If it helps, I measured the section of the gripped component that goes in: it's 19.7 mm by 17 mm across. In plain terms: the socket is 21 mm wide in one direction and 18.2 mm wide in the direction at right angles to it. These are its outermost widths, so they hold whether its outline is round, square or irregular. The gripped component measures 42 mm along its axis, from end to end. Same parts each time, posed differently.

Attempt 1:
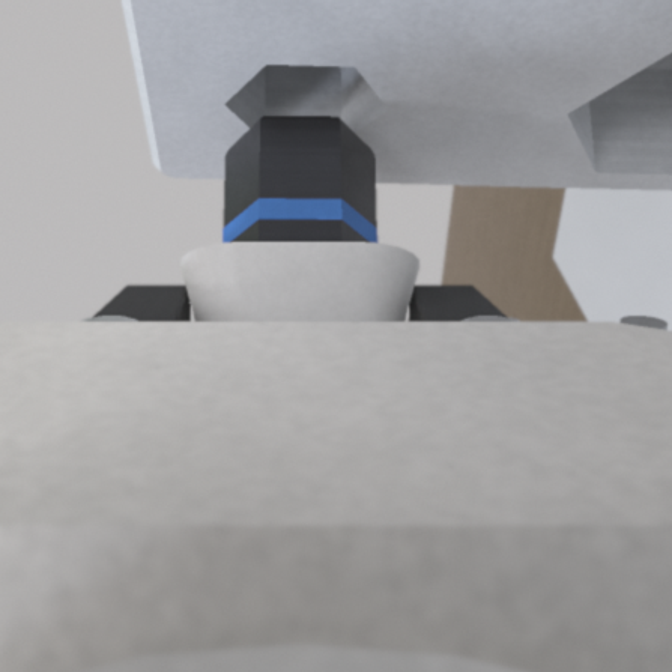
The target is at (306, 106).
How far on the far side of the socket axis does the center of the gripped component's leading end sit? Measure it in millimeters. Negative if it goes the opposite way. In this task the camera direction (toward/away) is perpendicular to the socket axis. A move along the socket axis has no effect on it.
4.8

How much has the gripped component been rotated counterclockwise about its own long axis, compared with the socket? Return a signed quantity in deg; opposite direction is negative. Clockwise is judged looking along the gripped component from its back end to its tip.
3

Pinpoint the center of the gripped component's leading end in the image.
(300, 148)

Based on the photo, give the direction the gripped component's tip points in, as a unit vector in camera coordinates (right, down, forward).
[0.00, -0.95, 0.30]

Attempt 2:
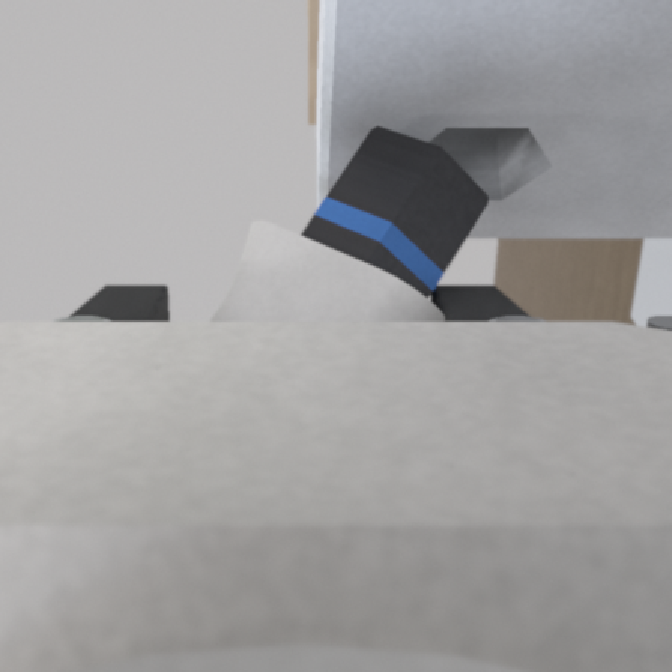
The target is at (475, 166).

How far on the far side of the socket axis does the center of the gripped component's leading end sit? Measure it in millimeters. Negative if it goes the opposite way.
-8.2

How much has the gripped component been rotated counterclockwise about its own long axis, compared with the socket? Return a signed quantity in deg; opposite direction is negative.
22

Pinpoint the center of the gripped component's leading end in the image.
(425, 173)

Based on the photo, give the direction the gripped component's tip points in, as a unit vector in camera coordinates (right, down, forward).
[0.54, -0.82, 0.18]

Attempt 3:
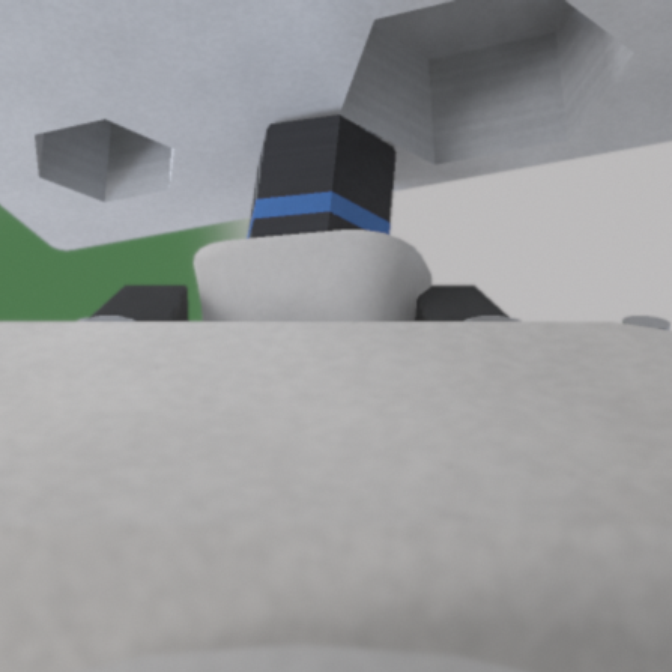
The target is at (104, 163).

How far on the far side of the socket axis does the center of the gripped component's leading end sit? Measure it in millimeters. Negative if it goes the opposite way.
-6.9

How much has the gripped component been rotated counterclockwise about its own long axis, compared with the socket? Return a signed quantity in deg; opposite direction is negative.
1

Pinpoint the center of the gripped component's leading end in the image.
(325, 154)

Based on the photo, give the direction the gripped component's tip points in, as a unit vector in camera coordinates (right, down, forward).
[0.11, -0.92, 0.37]

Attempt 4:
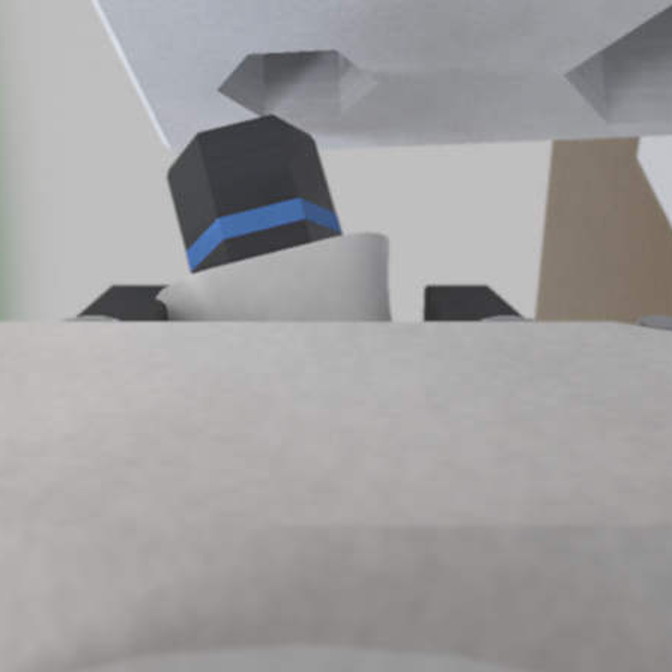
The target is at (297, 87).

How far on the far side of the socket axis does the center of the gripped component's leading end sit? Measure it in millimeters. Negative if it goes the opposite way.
2.1

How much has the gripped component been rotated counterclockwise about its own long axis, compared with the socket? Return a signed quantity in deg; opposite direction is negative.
-4

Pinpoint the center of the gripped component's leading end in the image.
(239, 151)

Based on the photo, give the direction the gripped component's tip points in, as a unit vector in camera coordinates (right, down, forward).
[-0.26, -0.94, 0.22]

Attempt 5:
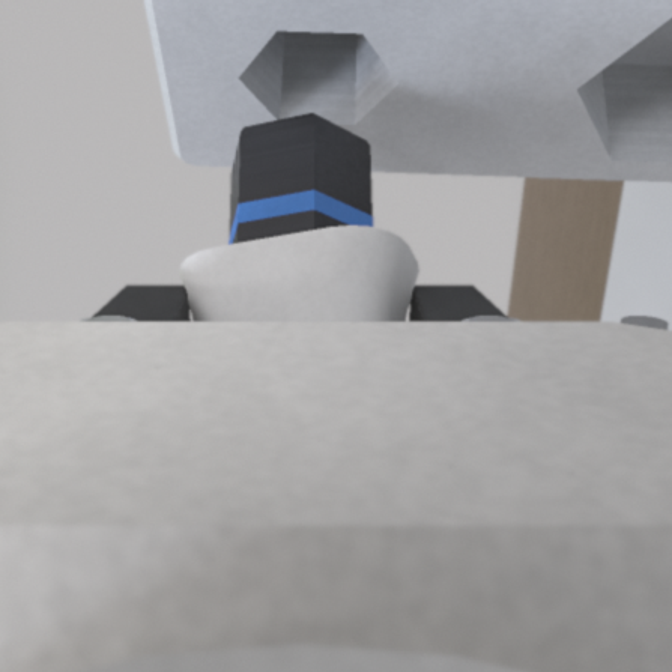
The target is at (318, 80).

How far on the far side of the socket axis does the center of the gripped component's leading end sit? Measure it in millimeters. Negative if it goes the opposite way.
5.9

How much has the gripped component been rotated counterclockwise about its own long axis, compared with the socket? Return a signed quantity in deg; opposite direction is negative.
19

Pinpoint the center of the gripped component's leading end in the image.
(299, 153)

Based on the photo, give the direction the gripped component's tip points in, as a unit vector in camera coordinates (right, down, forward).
[0.00, -0.93, 0.37]

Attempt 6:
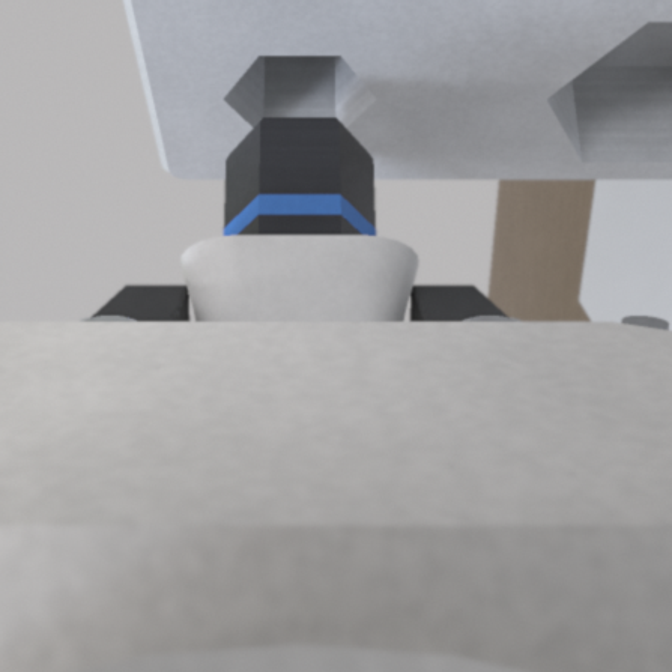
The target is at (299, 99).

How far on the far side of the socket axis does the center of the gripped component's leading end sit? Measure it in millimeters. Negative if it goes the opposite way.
0.0

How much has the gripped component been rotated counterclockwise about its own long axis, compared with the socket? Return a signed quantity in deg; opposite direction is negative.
0

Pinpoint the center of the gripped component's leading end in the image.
(299, 153)

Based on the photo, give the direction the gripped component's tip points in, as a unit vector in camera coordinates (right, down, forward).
[0.00, -0.93, 0.37]

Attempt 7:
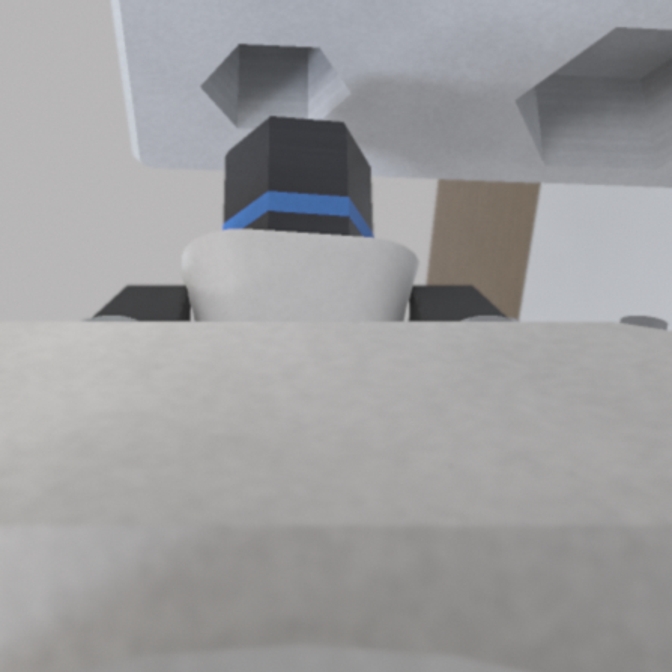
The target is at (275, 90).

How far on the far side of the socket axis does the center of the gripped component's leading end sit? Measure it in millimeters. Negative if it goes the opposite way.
-0.4

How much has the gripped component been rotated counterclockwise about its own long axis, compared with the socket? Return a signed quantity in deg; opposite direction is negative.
-4

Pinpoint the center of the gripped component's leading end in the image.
(298, 155)

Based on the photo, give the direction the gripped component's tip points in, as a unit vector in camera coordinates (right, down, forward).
[0.00, -0.92, 0.39]

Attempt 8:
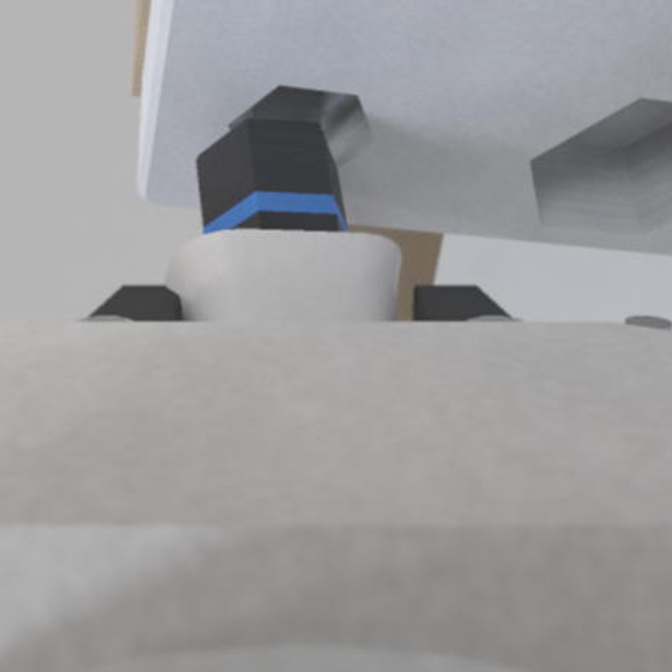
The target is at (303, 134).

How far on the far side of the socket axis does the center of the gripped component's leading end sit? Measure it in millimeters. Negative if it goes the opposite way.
-1.2

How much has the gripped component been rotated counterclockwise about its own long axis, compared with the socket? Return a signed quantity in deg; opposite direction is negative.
-3

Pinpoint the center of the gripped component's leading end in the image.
(267, 158)

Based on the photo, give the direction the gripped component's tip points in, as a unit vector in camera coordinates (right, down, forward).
[-0.13, -0.90, 0.41]
